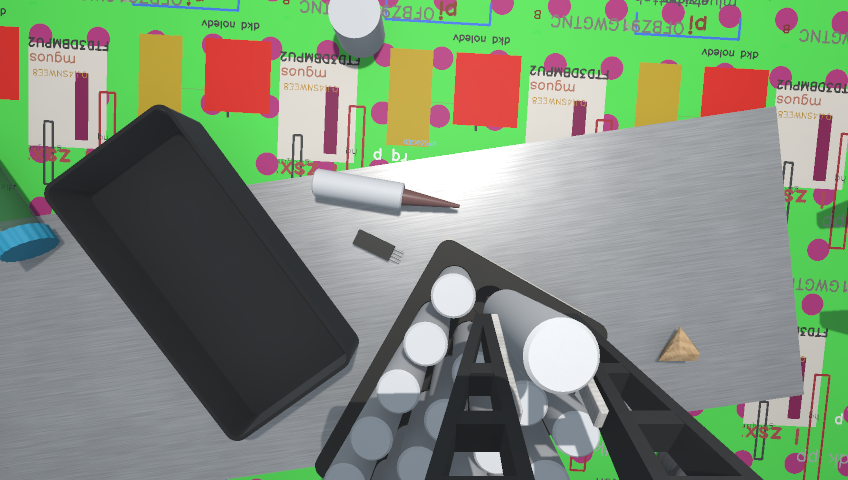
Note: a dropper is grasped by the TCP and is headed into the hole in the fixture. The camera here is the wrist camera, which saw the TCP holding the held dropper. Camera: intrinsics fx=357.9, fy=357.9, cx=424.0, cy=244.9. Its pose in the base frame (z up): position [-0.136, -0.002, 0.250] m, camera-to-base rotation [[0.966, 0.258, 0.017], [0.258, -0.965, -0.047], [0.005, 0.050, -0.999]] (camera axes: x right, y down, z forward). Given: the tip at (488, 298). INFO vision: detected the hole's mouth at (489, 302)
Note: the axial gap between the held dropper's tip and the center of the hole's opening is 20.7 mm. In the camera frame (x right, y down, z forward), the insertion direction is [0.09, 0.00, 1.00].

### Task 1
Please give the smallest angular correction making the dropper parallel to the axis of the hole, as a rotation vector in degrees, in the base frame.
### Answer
[1, -5, 0]
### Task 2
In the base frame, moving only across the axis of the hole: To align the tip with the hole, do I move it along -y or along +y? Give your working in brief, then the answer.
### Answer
Move right ≈ 2.4 mm, along [0.96, 0.26, 0.10]
Move toward the bottom of the picture ≈ 5.2 mm, along [0.26, -0.96, 0.05]
y: 2.4 × 0.26 + 5.2 × -0.96 = -4.4 mm
=> -y
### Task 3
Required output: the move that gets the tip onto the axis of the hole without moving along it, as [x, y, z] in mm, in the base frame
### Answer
[3.6, -4.4, 0.5]
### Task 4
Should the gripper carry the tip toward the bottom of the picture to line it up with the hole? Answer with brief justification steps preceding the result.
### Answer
Tip at (488, 298), hole at (489, 302)
Gap along the axis ≈ 20.7 mm
Pushed straight in, it lands at (485, 293)
Its miss has a component of 9.2 px toward the top of the picture
Scale that way ≈ 1.77 px/mm
Offset = 9.2 / 1.77 = 5.2 mm
=> yes
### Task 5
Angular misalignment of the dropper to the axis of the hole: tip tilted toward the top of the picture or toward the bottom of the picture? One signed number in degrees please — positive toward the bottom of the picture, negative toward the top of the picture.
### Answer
0
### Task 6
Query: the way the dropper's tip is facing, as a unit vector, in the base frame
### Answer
[0.02, -0.05, -1.00]
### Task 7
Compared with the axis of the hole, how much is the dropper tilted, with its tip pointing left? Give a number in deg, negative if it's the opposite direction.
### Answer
+5
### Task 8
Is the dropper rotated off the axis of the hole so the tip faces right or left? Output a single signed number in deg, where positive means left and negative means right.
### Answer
+5
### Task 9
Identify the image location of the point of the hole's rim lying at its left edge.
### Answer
(472, 302)
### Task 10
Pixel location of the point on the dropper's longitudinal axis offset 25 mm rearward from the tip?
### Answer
(498, 306)
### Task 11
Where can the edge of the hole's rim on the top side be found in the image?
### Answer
(489, 285)
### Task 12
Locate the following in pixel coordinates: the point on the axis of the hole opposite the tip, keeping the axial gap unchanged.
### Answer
(493, 308)
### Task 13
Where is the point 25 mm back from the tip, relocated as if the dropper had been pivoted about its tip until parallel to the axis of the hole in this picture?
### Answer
(493, 306)
